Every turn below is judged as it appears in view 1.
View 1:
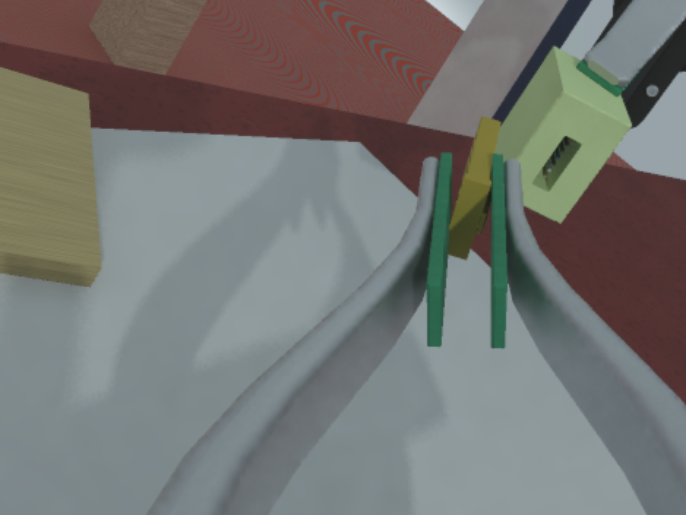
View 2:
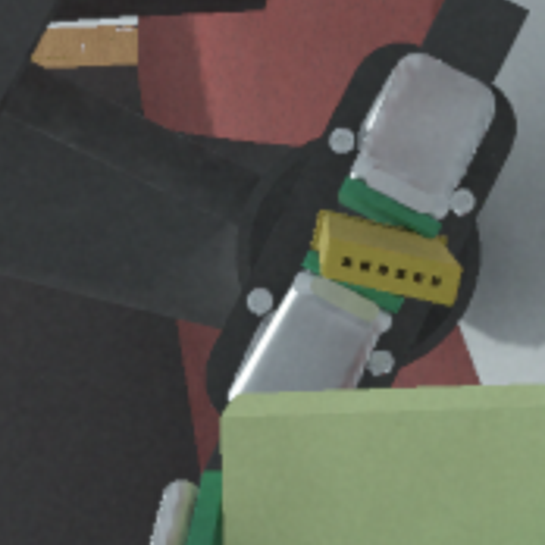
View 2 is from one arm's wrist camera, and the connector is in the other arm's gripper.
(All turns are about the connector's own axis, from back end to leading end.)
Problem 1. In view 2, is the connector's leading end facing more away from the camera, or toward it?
Toward

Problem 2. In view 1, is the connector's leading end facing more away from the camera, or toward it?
Away

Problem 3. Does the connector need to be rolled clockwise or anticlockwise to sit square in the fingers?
Anticlockwise
